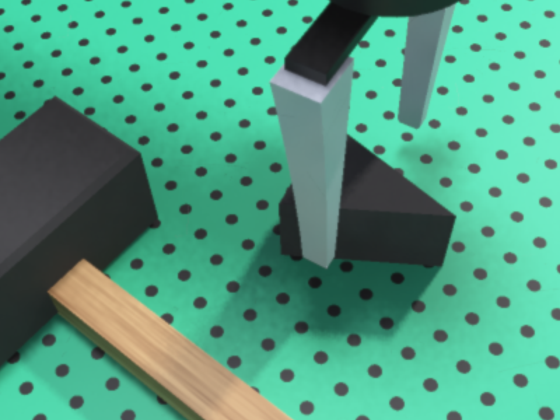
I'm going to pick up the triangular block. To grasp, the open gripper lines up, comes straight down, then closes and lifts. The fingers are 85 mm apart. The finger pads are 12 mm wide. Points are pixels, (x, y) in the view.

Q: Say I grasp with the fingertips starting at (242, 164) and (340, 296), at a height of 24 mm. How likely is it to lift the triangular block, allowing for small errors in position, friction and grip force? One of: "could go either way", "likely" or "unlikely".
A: could go either way
